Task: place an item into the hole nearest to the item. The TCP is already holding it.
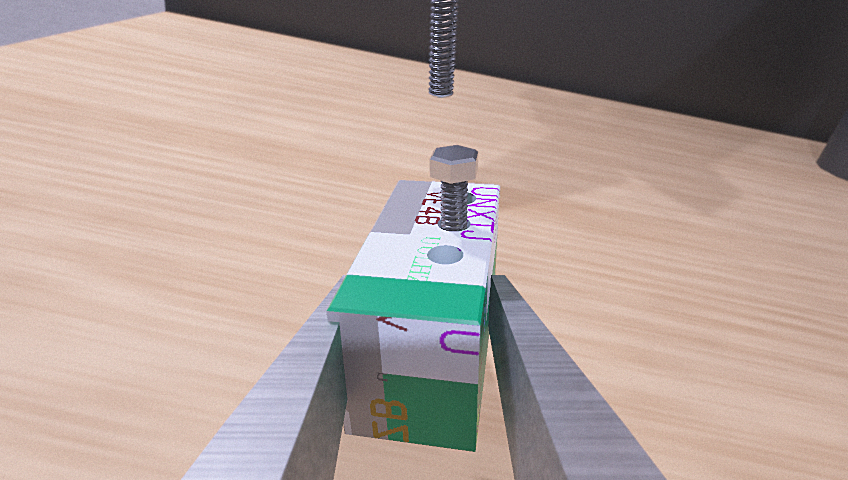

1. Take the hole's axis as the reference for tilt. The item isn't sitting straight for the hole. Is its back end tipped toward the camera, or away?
Toward
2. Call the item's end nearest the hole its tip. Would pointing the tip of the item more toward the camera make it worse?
No
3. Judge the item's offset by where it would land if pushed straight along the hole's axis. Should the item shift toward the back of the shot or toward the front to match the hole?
Toward the front
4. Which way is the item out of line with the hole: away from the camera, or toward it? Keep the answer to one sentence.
It is out of line away from the camera.
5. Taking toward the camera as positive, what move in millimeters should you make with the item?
7.0 mm
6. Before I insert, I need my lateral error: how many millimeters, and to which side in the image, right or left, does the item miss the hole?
4.8 mm, left
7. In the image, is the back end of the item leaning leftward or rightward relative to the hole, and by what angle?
Rightward, 3°
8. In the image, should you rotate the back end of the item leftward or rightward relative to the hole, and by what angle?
Leftward, 3°
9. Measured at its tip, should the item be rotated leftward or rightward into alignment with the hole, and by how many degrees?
Rightward, 3°
